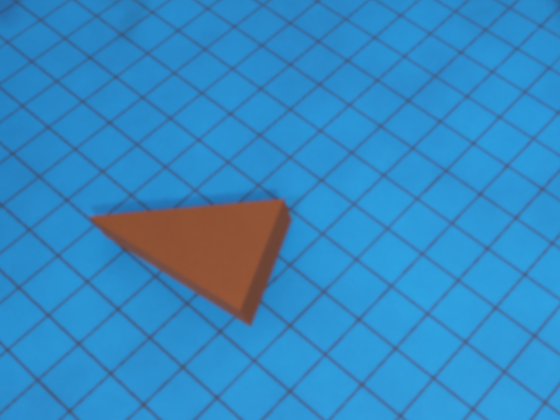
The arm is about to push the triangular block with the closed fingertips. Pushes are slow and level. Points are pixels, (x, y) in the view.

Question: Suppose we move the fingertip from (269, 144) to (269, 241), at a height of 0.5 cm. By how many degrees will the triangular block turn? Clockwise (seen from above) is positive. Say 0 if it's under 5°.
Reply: 26
